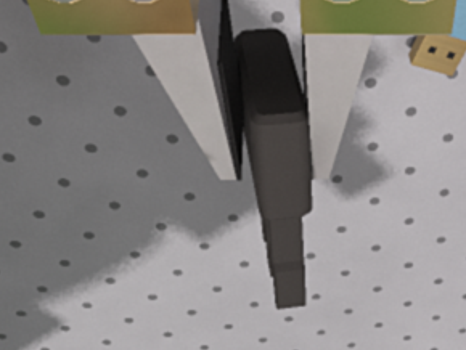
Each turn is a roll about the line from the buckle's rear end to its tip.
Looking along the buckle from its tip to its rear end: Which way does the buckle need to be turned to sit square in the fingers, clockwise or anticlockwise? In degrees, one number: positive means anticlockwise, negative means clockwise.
9

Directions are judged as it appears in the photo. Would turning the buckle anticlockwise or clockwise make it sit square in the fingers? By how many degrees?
clockwise, 9°
